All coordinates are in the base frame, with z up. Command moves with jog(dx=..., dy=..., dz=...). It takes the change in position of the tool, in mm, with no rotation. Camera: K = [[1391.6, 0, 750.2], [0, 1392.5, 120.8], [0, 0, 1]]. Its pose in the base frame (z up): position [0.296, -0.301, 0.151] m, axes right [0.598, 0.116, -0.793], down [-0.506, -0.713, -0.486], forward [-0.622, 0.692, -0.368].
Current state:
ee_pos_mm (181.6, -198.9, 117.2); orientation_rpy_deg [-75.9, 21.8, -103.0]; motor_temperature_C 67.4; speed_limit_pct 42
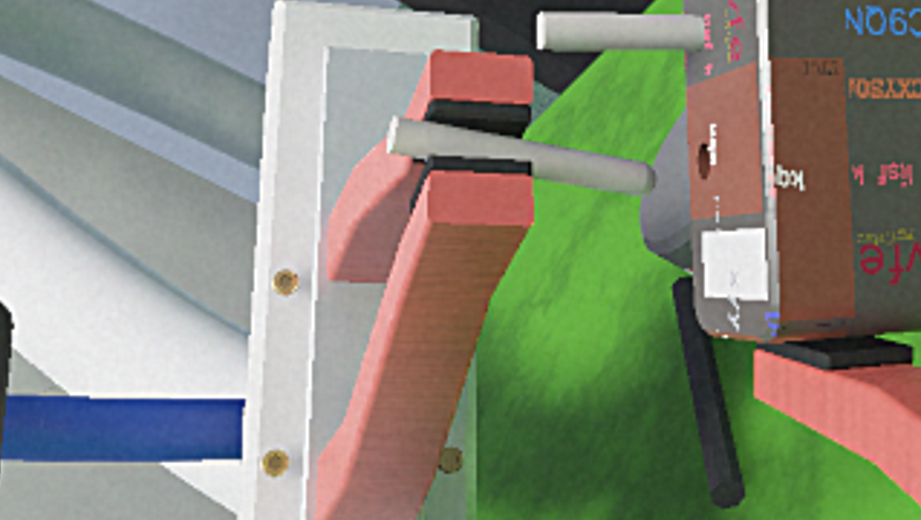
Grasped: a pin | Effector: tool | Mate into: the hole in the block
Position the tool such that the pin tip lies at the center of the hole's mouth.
jog(dx=7.4, dy=-0.3, dz=-2.0)
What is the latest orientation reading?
[-75.9, 21.8, -103.0]
